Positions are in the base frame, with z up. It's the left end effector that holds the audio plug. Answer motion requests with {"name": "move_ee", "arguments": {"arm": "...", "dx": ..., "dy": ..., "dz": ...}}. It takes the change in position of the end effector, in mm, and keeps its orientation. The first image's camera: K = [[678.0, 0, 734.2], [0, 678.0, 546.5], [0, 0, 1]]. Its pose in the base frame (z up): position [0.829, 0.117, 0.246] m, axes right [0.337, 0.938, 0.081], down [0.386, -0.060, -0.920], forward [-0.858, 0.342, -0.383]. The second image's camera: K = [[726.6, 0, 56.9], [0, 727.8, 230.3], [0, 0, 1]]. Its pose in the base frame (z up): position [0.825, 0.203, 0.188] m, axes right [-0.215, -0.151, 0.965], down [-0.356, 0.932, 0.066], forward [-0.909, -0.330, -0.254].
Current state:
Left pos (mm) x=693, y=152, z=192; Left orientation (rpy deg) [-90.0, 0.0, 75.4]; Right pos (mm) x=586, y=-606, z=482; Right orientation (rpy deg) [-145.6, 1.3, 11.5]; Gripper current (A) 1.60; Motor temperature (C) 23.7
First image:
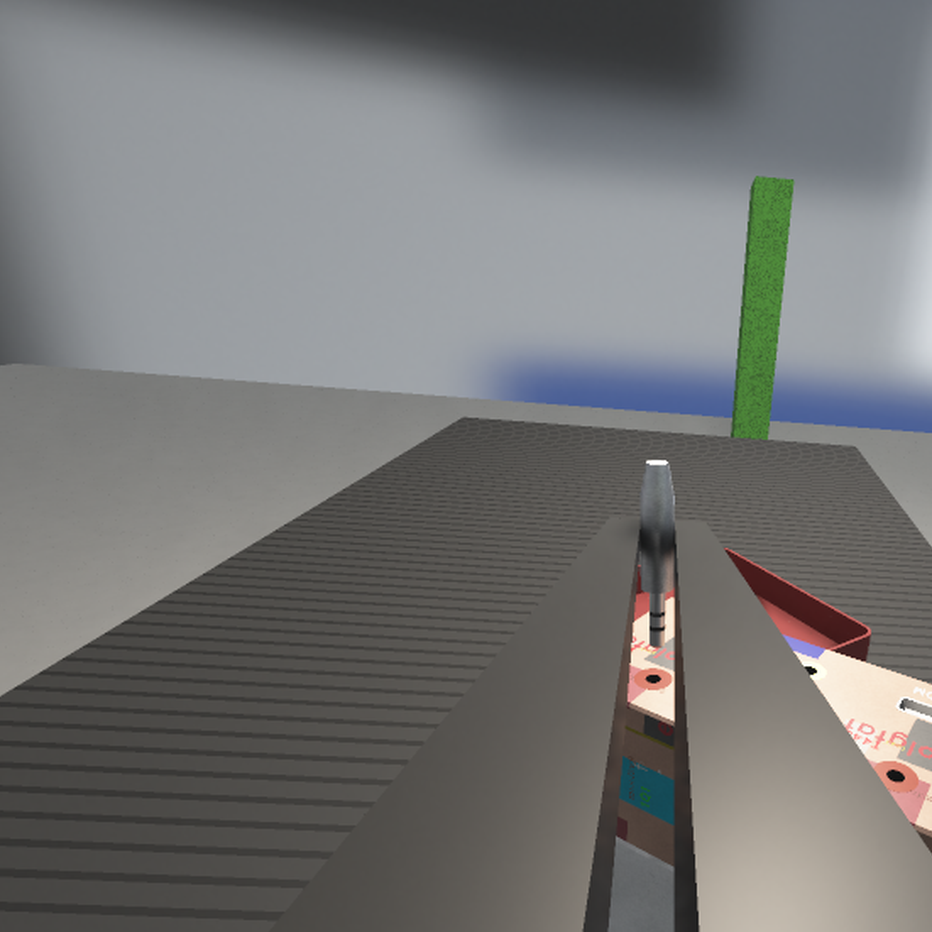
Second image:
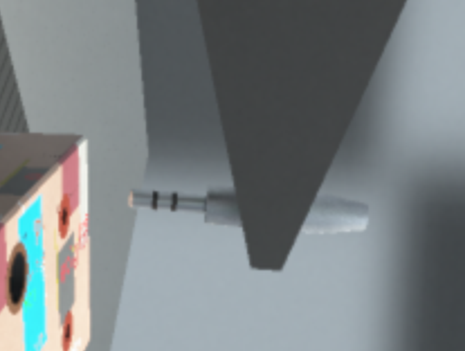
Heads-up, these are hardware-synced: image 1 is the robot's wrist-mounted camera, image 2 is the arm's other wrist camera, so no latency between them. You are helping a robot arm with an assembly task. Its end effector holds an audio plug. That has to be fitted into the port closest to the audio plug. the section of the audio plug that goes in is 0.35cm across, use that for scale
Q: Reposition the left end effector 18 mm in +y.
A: {"name": "move_ee", "arguments": {"arm": "left", "dx": 0, "dy": 18, "dz": 0}}
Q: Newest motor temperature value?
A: 23.7 C
